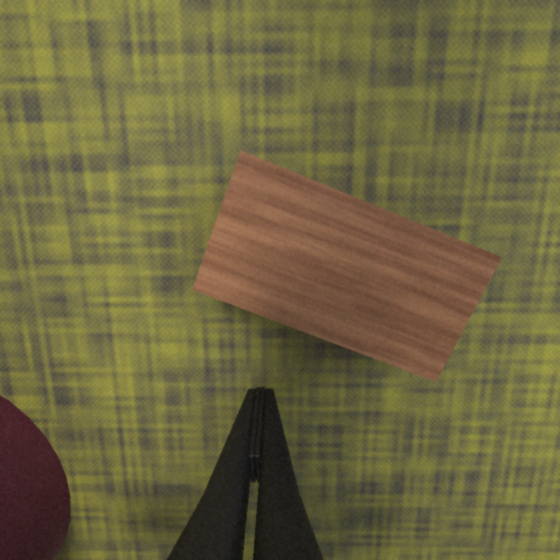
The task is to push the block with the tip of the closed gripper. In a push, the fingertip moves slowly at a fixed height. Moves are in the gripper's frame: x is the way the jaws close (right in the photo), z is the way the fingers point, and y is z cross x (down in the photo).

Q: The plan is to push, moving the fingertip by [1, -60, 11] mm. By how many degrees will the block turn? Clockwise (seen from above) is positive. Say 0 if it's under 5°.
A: 34
